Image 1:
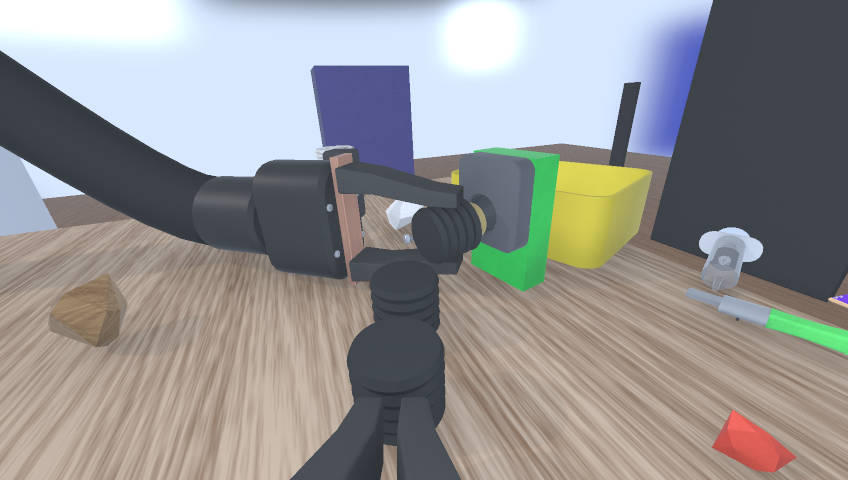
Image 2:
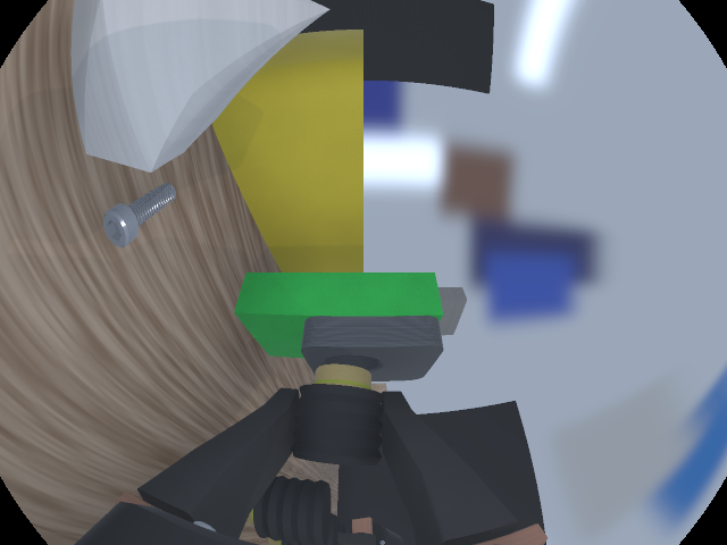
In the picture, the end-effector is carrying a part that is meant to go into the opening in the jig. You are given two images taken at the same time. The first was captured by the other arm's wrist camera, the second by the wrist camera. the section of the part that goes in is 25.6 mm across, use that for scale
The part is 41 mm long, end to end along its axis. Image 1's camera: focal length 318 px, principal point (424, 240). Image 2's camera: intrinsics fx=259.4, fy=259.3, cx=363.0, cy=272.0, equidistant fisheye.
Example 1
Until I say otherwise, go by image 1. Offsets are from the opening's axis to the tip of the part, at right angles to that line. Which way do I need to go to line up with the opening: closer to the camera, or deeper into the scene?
Closer to the camera.

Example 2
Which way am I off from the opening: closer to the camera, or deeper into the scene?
Deeper into the scene.

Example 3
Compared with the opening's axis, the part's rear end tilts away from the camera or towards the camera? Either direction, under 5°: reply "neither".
neither

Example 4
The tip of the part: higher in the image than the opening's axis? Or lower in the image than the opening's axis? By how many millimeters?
lower, 2.2 mm

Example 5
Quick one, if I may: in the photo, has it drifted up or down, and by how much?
Down, 2.2 mm

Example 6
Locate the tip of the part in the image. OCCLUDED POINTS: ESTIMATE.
(474, 219)

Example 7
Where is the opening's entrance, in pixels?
(481, 214)

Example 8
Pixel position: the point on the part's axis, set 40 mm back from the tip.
(427, 237)

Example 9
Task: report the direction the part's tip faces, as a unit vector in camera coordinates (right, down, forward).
[0.82, -0.31, 0.48]

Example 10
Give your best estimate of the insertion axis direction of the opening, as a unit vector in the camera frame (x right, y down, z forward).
[0.82, -0.25, 0.50]

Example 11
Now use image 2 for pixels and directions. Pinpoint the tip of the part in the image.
(343, 372)

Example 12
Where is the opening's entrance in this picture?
(352, 365)

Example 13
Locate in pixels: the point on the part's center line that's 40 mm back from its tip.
(335, 459)

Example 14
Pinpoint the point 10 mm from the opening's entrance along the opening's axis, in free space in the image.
(351, 385)

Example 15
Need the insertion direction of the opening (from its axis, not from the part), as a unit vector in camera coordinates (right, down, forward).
[0.00, -0.78, 0.62]

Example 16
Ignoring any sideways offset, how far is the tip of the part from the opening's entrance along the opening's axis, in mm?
4.3 mm

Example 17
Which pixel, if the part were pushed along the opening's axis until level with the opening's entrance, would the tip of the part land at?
(344, 363)

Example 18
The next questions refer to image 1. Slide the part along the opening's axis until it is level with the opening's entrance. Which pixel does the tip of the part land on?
(478, 218)

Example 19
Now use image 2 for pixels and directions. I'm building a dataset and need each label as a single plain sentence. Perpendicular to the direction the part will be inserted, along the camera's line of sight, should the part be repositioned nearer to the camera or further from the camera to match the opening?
It should be repositioned further from the camera.
